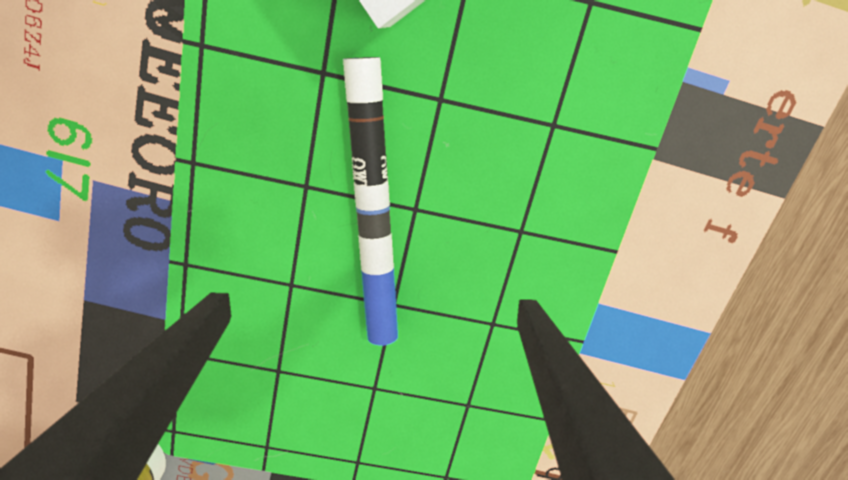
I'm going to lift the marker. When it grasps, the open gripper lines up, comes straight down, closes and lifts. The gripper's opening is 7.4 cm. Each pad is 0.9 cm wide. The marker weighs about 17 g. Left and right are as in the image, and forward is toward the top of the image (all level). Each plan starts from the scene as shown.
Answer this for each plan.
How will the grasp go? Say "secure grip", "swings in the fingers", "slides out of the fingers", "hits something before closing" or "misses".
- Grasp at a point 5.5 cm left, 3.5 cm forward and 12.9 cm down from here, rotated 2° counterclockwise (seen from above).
hits something before closing
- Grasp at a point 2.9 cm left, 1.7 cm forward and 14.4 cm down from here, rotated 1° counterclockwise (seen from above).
hits something before closing
